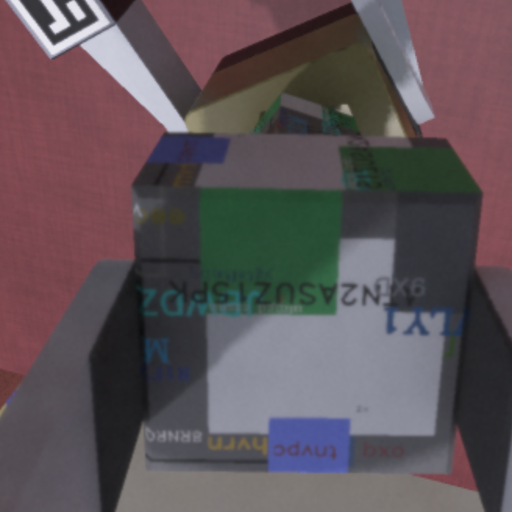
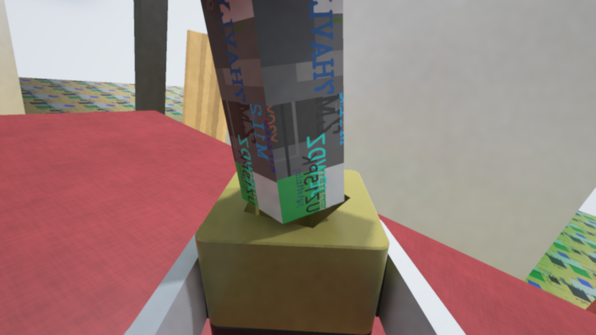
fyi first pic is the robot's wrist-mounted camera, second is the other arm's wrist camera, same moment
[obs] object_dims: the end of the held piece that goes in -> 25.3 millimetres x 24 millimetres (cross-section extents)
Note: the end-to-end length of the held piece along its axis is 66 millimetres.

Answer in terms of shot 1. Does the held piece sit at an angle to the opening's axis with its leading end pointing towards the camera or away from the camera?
away
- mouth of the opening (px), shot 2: (295, 195)
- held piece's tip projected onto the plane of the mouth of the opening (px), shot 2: (294, 203)
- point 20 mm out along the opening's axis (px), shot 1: (304, 208)
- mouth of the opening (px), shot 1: (310, 162)
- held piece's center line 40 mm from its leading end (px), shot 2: (275, 14)
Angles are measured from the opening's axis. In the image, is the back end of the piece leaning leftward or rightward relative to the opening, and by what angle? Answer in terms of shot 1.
Rightward, 4°
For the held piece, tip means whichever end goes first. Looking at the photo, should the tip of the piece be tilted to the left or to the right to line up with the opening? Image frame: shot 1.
To the right.
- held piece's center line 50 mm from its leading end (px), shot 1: (302, 273)
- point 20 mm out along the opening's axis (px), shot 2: (296, 125)
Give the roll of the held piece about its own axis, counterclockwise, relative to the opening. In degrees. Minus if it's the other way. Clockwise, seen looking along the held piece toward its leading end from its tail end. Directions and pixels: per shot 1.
-26
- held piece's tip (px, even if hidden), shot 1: (300, 150)
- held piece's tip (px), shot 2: (294, 193)
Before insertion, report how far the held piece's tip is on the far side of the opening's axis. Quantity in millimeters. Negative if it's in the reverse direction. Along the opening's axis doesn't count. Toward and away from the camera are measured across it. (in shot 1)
-3.8
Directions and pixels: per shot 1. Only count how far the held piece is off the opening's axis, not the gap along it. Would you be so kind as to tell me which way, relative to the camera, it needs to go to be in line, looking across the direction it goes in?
Away from the camera
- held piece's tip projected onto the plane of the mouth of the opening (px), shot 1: (301, 144)
